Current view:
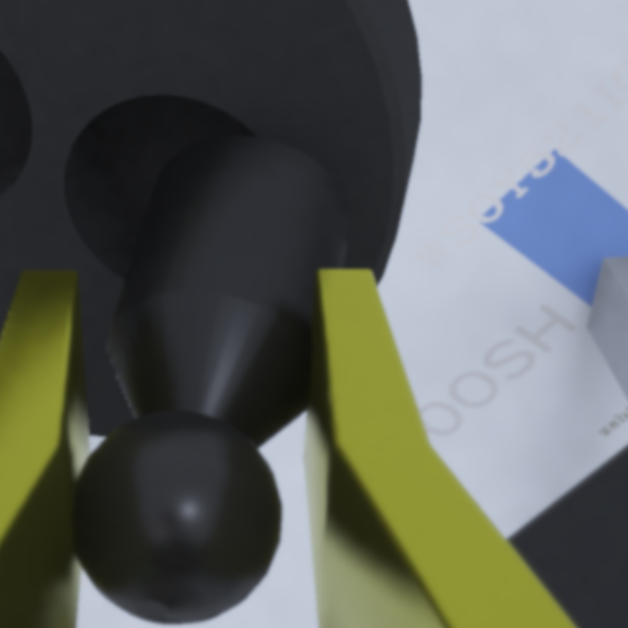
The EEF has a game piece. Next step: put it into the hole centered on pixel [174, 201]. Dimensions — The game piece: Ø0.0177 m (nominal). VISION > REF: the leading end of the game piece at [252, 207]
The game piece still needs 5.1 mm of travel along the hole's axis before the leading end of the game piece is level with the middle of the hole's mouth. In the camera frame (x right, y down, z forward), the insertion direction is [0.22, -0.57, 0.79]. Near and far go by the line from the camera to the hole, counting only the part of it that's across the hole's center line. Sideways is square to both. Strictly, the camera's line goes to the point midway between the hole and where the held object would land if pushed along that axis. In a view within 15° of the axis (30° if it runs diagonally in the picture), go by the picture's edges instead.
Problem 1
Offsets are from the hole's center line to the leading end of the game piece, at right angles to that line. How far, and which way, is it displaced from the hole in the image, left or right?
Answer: 6.7 mm right

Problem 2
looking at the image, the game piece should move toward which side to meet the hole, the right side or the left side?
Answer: the left side

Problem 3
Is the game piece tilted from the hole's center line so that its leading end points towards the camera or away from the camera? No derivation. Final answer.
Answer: towards

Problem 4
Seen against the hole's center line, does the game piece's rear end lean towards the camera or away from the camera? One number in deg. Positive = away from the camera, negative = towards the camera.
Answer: 13

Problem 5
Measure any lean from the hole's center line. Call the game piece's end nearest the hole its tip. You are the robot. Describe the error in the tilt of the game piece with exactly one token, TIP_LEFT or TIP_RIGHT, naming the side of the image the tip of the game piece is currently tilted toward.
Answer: TIP_LEFT

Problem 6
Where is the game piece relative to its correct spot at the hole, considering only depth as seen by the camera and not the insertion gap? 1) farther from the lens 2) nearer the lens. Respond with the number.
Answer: 2

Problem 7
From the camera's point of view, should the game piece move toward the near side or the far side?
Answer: Toward the far side.
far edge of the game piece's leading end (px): [222, 264]
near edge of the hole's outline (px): [214, 106]
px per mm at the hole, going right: 10.6
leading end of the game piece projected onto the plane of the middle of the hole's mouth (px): [262, 180]
